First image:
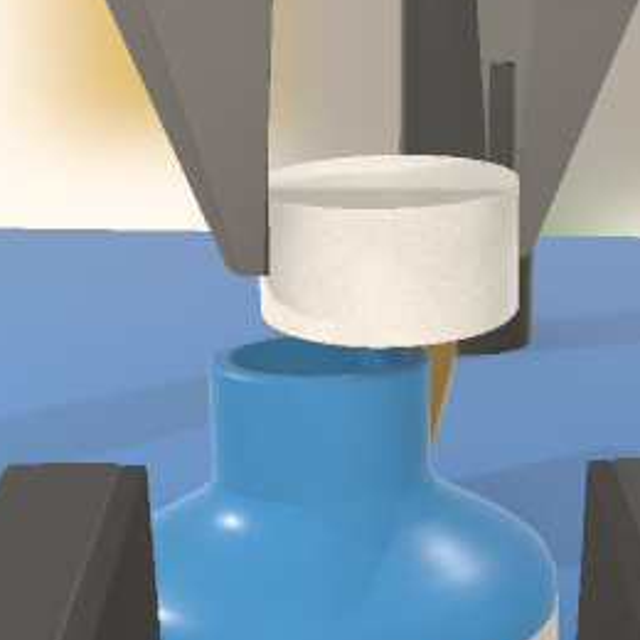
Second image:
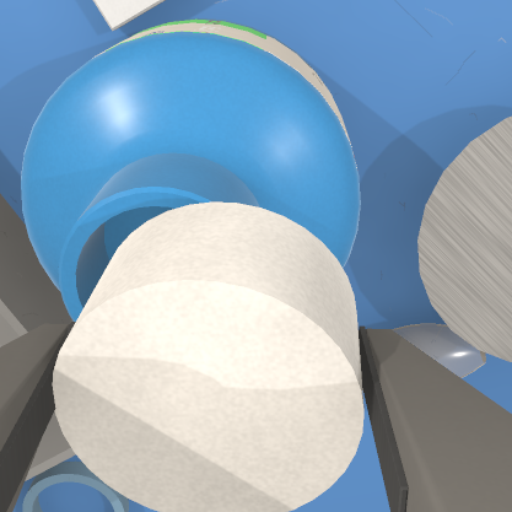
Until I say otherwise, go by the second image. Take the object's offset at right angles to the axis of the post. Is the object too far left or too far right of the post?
right

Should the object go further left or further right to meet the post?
left

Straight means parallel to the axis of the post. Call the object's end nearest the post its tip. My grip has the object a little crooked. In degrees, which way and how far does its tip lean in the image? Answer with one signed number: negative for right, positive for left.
-2°

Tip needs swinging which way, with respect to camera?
Away from the camera.

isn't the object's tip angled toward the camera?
yes
